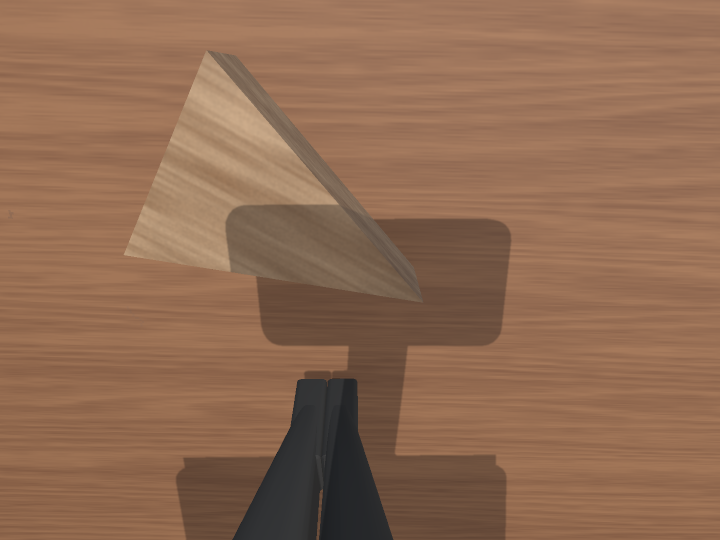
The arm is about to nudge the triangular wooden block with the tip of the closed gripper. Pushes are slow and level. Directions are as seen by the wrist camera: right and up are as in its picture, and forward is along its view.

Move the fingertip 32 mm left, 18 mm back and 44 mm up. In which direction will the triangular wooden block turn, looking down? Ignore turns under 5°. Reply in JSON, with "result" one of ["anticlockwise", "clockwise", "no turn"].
{"result": "clockwise"}
